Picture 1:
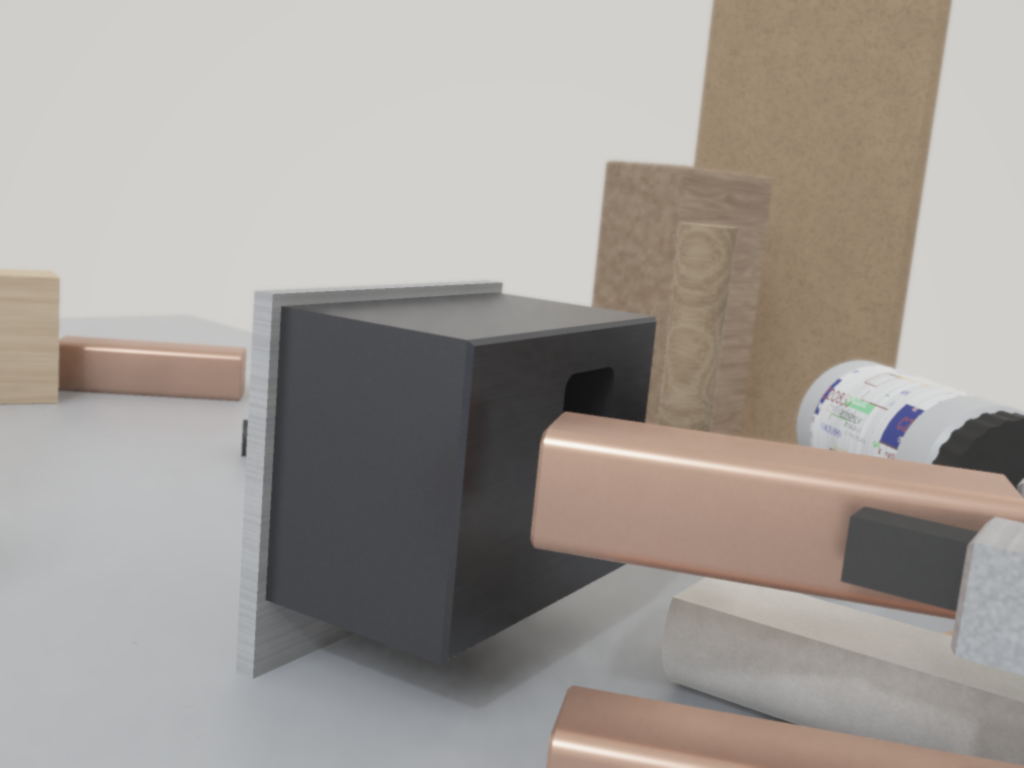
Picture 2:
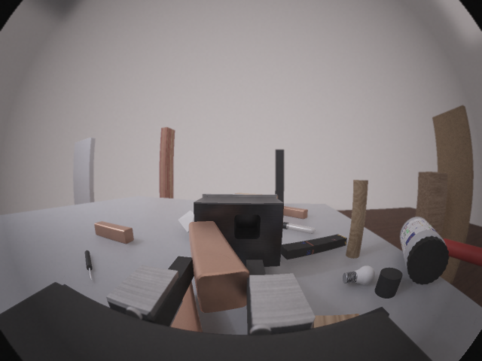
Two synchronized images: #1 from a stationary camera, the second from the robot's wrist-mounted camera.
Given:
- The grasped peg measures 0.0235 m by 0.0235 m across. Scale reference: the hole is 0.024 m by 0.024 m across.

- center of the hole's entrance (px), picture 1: [586, 421]
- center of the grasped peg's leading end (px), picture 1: [547, 477]
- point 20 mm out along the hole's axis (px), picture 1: [665, 437]
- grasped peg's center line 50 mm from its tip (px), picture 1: [808, 518]
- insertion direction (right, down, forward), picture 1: [-0.84, -0.17, 0.51]
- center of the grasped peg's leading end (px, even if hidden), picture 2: [202, 234]
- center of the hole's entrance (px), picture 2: [247, 227]
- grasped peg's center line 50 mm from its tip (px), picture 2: [211, 259]
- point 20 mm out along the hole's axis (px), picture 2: [247, 234]
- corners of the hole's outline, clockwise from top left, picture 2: [234, 214], [260, 214], [259, 239], [234, 239]
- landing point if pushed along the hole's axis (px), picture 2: [205, 229]
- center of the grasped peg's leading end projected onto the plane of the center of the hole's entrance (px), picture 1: [492, 463]
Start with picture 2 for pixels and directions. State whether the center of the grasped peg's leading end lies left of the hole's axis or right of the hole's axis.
left
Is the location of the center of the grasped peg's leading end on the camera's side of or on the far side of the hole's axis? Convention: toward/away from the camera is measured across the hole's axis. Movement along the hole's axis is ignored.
far side
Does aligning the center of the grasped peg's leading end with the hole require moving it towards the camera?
yes
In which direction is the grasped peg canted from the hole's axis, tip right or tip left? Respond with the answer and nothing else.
left
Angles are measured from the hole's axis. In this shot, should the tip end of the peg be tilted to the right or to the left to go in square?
It should be tilted to the right.
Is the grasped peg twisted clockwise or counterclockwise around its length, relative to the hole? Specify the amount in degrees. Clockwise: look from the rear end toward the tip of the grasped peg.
0°
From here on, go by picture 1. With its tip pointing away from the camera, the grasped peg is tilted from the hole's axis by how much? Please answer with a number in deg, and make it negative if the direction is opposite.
-18
